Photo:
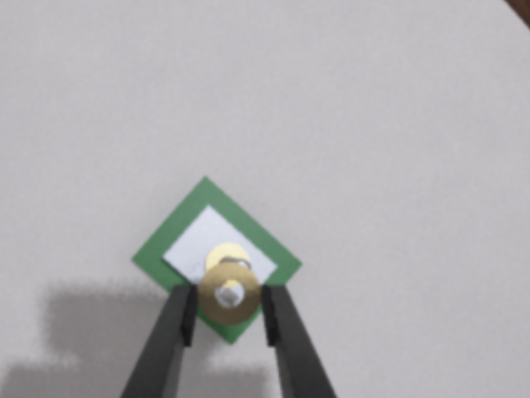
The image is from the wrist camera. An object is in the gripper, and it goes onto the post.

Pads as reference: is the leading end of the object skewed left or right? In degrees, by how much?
Can't tell exactly from this view: somewhere between 13° left and 16° right. A closer look or another angle would help.
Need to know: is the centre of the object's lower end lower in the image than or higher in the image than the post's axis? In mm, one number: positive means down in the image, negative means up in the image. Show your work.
Leading end at (229, 292), post at (240, 269)
Gap along the axis ≈ 16.8 mm
Pushed straight on, it lands at (225, 288)
Its miss has a component of 19.1 px down in the image
Scale that way ≈ 2.48 px/mm
Offset = 19.1 / 2.48 = 7.7 mm
=> 7.7
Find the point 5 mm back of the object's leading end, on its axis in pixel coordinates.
(229, 294)
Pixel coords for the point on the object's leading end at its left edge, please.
(198, 292)
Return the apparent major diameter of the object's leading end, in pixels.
62 px
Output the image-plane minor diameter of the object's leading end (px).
61 px
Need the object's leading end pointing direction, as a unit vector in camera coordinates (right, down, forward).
[0.00, -0.09, 1.00]
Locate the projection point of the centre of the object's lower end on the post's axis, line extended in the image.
(246, 271)
